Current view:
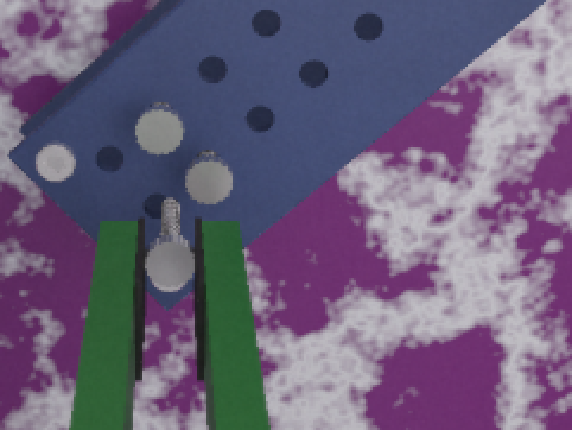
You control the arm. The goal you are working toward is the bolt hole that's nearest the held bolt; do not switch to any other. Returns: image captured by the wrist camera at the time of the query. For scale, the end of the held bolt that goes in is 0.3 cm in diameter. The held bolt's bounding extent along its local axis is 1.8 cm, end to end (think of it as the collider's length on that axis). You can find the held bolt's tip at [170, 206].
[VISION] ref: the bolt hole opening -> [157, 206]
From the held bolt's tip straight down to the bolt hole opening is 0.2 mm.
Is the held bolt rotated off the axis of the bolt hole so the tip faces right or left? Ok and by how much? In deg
1° left
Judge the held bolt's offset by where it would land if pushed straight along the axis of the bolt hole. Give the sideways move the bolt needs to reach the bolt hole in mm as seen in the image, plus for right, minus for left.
-2.1 mm
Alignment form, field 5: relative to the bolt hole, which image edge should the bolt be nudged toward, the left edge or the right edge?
Left edge
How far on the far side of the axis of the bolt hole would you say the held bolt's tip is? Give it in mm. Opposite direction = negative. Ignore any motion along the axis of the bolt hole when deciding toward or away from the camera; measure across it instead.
-0.2
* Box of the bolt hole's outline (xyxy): [143, 193, 171, 218]
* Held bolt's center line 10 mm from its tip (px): [170, 237]
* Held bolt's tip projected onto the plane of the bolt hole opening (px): [170, 205]
